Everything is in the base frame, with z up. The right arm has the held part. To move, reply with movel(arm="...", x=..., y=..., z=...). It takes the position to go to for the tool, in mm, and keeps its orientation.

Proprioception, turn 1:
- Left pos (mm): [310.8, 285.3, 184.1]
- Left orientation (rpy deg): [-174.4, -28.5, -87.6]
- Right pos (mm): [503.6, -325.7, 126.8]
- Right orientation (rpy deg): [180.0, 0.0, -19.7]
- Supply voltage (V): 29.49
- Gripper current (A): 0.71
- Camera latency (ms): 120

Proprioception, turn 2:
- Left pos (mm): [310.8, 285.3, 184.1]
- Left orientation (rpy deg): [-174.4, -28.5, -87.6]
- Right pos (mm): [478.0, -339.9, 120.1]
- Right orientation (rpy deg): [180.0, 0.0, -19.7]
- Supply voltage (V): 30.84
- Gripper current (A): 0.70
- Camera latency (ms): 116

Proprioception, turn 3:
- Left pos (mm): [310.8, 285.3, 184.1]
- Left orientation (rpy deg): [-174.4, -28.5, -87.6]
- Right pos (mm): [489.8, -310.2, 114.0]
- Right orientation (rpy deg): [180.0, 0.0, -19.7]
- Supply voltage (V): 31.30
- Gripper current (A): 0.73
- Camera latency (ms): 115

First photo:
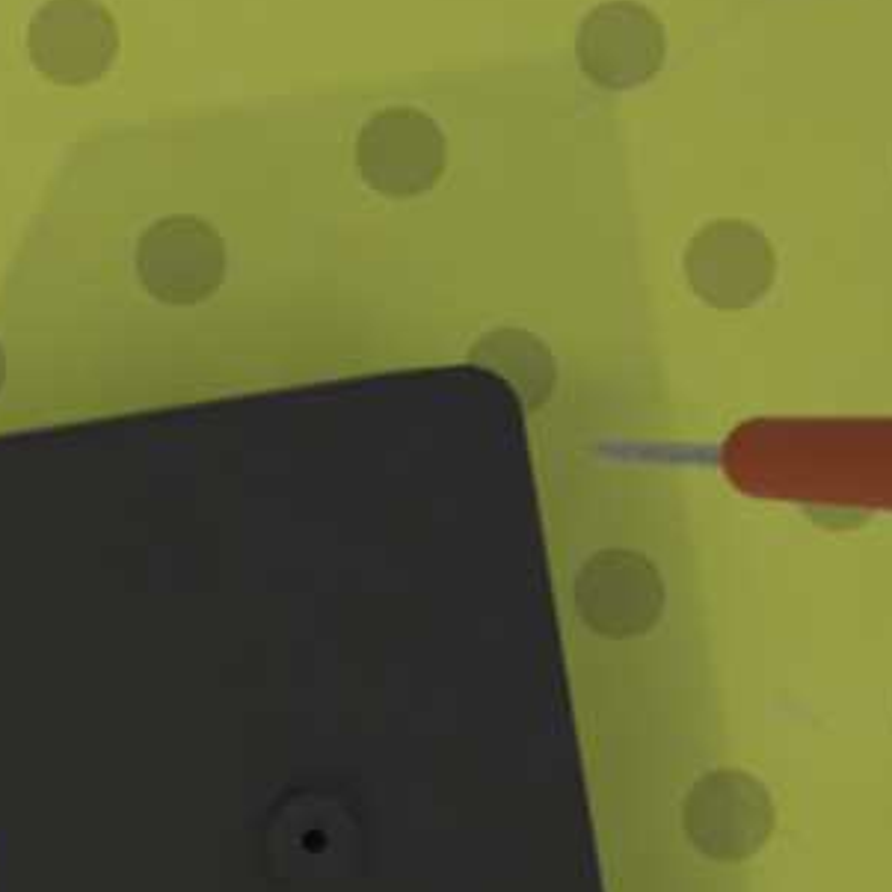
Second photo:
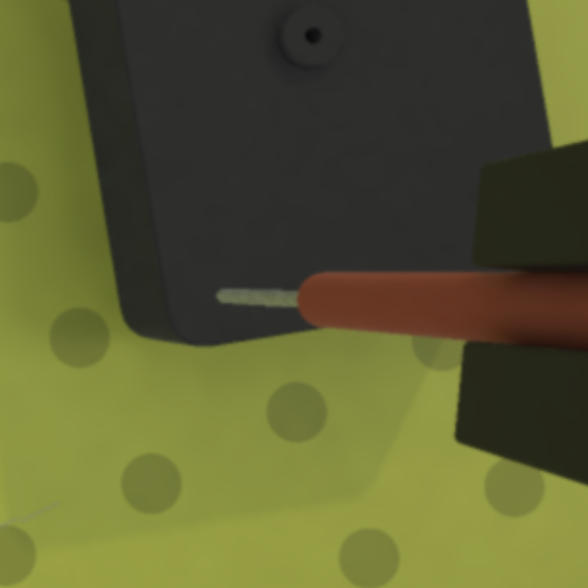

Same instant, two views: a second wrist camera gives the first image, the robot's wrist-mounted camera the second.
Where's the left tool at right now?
[310.8, 285.3, 184.1]
